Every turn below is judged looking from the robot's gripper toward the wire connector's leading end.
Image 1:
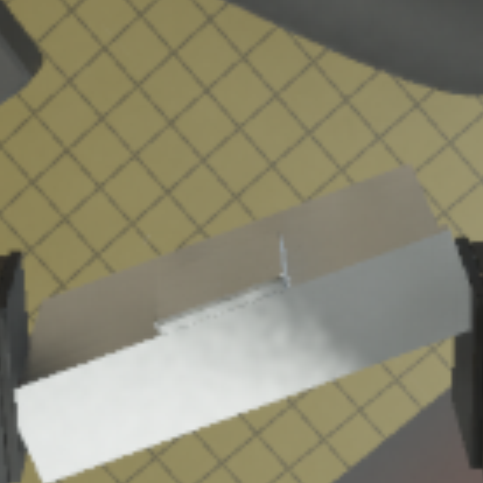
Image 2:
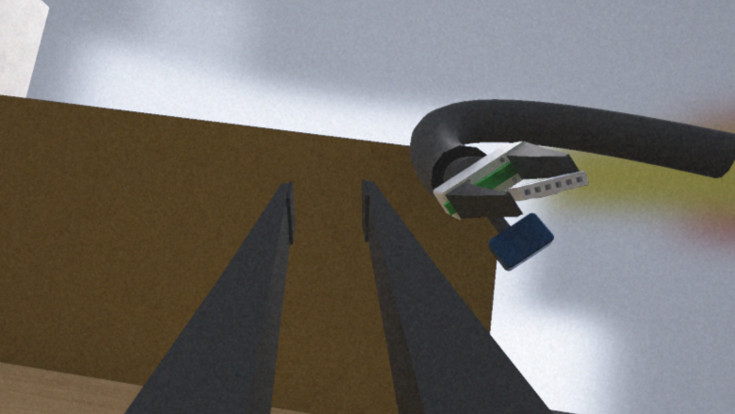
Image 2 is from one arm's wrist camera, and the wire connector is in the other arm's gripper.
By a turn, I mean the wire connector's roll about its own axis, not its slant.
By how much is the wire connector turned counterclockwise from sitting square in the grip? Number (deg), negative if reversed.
+19
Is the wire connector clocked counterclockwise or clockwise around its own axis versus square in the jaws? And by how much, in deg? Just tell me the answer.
counterclockwise, 19 deg
